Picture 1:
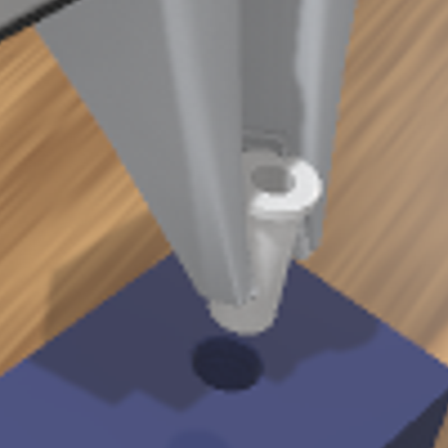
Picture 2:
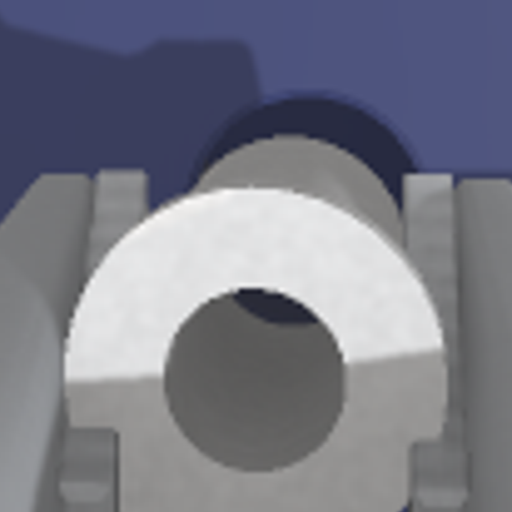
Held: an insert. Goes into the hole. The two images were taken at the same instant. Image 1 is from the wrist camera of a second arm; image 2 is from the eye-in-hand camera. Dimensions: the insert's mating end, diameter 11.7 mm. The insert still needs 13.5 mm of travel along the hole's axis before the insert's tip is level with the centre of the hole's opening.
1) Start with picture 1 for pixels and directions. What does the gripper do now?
Tilt the insert's rear end 2 degrees to the near side, pivoting on its tip. Move the insert 0.7 mm to the near side. Then guide it straight in.

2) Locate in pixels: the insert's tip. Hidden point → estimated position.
(242,309)

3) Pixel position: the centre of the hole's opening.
(227,363)

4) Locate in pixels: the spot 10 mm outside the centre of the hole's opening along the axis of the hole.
(236,325)

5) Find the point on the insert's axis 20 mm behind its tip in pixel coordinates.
(262,225)

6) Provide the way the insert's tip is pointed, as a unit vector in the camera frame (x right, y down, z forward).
[-0.09, 0.72, 0.68]

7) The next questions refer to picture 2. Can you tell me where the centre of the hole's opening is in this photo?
(308,214)

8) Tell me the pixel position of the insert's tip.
(291,252)

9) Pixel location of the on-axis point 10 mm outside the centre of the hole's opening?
(306,239)

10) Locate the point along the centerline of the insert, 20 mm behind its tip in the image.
(268,331)

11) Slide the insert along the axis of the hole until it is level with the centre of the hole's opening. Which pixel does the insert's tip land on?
(295,217)

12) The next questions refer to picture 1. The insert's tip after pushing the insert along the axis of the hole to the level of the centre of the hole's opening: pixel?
(229,360)

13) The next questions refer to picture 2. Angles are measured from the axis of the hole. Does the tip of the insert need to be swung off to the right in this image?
No.

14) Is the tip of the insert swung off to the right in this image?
Yes.
